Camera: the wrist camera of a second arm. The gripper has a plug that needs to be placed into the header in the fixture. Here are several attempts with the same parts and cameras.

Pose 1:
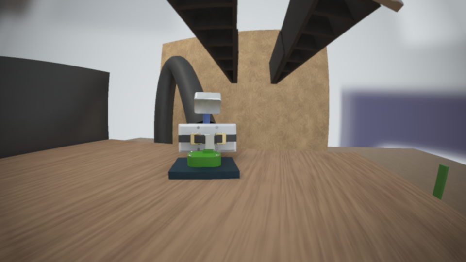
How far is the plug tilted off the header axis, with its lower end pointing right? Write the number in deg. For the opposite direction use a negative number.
0
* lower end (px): (209, 149)
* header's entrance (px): (208, 149)
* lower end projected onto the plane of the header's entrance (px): (209, 149)
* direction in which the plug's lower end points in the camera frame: [0.01, 1.00, 0.02]

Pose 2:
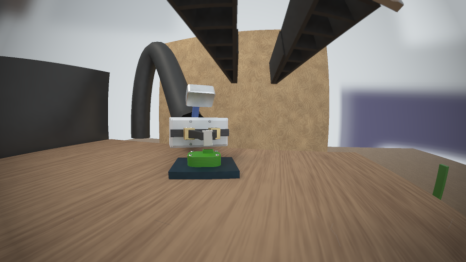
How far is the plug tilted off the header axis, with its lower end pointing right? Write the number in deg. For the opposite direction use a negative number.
2
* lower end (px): (207, 145)
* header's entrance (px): (208, 149)
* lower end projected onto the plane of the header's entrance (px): (208, 150)
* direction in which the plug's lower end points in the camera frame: [0.01, 0.99, 0.12]

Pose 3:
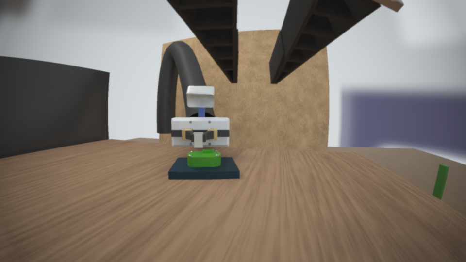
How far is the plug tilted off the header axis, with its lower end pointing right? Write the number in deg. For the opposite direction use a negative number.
0
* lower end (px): (198, 147)
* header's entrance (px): (208, 149)
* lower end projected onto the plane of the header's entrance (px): (198, 149)
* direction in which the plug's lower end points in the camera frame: [0.00, 1.00, 0.07]

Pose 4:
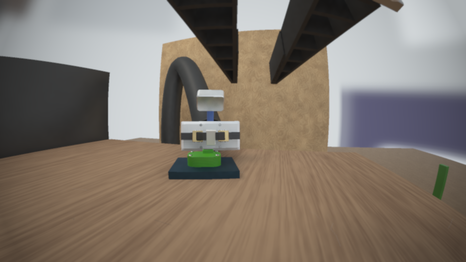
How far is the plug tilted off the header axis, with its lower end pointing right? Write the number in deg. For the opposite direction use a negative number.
-1
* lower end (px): (210, 144)
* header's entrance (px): (208, 149)
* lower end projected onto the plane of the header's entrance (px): (210, 149)
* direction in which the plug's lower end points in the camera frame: [-0.06, 0.95, 0.30]

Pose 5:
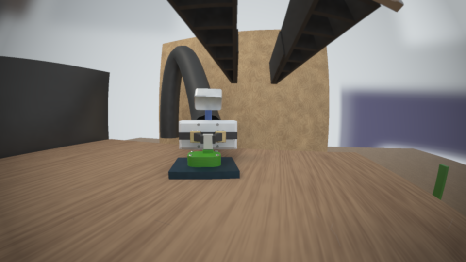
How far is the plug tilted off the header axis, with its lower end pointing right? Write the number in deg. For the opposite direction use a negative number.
0
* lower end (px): (208, 149)
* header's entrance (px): (208, 149)
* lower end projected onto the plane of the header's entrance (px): (208, 149)
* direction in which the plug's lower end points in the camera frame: [-0.01, 0.99, 0.10]

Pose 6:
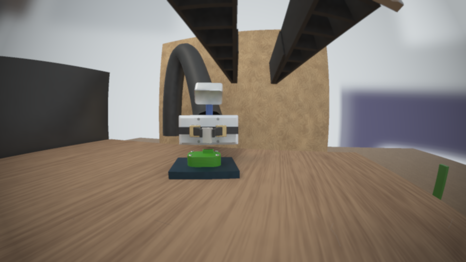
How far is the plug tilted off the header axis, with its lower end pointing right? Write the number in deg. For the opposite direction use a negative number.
0
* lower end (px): (207, 142)
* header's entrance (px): (208, 149)
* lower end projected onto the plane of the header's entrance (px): (207, 150)
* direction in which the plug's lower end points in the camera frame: [-0.02, 0.99, 0.10]

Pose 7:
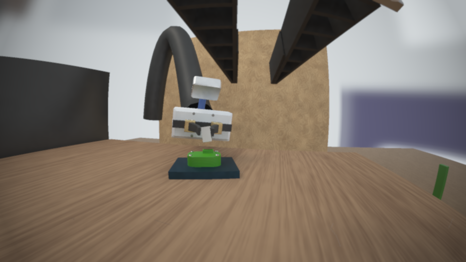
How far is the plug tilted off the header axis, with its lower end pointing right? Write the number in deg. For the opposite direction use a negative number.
8
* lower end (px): (207, 141)
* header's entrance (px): (208, 149)
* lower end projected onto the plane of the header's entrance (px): (207, 150)
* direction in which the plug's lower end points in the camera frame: [0.15, 0.99, -0.01]

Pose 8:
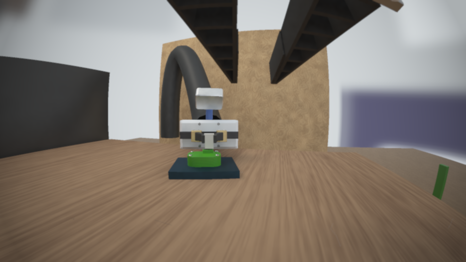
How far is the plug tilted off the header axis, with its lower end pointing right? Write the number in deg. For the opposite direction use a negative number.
0
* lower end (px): (209, 148)
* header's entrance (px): (208, 149)
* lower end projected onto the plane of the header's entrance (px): (209, 149)
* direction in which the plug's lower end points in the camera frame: [-0.01, 0.99, 0.10]
